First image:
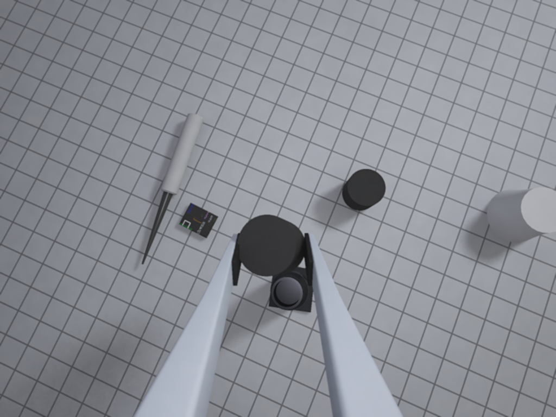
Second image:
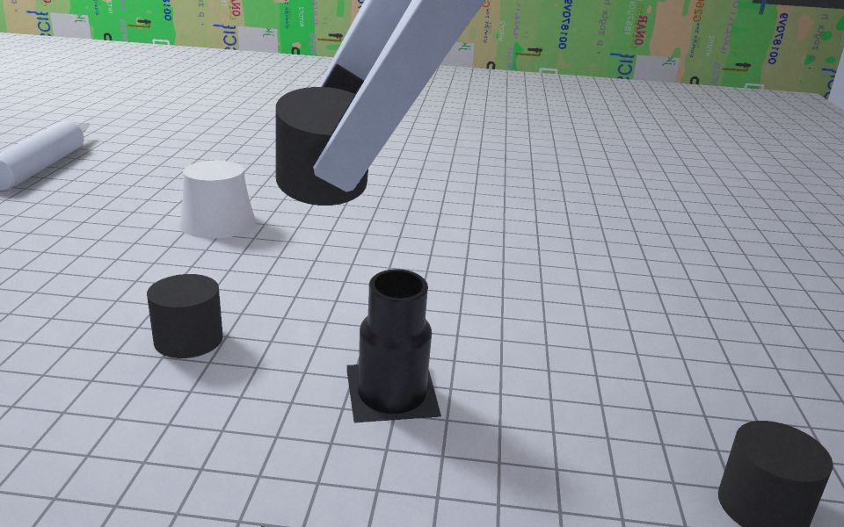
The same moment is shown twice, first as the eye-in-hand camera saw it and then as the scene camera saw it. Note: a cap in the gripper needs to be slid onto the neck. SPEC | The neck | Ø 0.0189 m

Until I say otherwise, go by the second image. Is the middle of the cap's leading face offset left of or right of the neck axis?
Left
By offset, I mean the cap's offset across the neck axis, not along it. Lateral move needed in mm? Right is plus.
23.8 mm
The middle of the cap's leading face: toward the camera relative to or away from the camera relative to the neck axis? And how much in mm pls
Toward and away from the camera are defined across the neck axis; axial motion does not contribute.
6.0 mm toward
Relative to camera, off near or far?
Near
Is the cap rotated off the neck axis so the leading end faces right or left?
Left
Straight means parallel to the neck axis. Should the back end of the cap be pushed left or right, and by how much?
Left, 3°
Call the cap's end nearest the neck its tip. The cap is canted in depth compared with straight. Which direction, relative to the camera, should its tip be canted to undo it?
Toward the camera
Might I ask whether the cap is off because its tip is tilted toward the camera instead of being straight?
No
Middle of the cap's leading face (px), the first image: (279, 246)
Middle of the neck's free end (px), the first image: (286, 293)
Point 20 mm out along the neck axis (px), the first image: (283, 296)
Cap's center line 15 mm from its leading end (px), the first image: (270, 245)
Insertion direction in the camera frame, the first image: [0.11, 0.16, 0.98]
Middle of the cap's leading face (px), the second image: (321, 179)
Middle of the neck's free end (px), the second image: (398, 284)
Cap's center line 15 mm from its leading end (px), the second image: (324, 133)
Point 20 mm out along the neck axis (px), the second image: (401, 229)
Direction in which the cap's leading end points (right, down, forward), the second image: [-0.13, 0.76, 0.64]
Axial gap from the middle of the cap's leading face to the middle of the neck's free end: 38.8 mm
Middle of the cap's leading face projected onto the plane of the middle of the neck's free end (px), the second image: (322, 293)
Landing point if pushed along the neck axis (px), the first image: (286, 250)
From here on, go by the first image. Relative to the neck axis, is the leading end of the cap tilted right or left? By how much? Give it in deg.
9 degrees right
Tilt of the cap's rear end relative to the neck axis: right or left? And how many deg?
9 degrees left
